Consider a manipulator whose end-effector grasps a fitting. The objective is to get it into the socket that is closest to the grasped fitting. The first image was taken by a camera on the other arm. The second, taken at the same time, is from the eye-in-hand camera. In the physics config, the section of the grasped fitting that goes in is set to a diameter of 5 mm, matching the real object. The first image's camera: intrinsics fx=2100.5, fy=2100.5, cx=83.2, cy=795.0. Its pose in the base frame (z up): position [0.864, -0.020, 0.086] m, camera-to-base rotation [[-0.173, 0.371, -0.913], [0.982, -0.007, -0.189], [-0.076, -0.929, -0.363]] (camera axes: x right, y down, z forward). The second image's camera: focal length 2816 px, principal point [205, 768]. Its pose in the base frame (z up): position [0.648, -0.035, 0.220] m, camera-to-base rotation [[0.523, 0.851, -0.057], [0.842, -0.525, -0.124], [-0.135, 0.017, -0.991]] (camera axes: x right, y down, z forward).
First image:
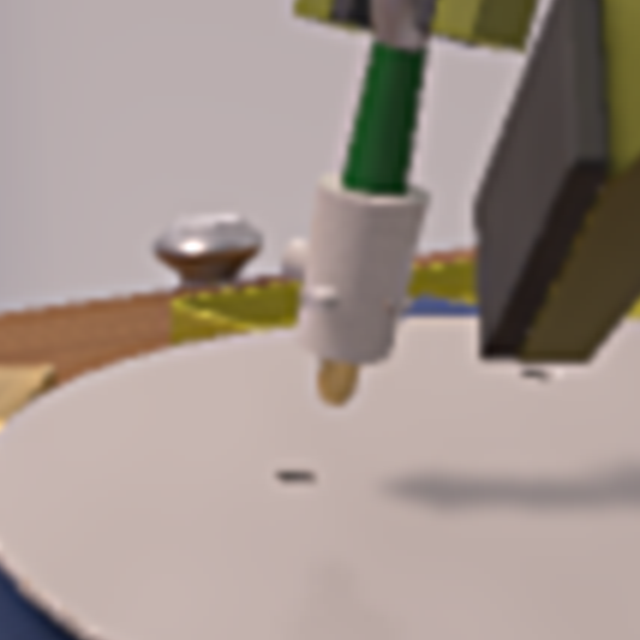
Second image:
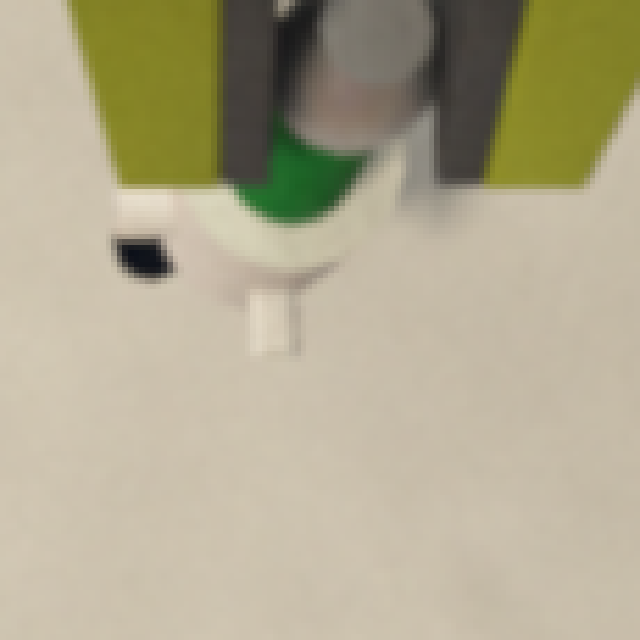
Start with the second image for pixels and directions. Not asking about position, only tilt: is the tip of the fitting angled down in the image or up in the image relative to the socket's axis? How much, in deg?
0°

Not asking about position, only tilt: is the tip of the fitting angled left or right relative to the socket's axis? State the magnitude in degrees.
left, 6°

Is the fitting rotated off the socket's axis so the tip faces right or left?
left

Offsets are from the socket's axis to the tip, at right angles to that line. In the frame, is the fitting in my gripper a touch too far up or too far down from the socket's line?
down

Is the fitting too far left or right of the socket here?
right

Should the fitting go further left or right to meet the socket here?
left
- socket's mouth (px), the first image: [297, 475]
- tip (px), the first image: [333, 401]
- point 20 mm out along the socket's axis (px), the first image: [310, 316]
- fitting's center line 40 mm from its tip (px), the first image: [397, 60]
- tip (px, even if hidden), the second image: [234, 237]
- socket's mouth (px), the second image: [152, 241]
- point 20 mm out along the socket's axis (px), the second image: [146, 184]
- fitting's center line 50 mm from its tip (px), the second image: [363, 48]
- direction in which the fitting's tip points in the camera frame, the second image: [-0.11, 0.00, 0.99]
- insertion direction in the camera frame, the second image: [0.00, -0.01, 1.00]
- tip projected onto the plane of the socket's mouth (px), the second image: [232, 266]
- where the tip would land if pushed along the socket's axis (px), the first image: [325, 488]
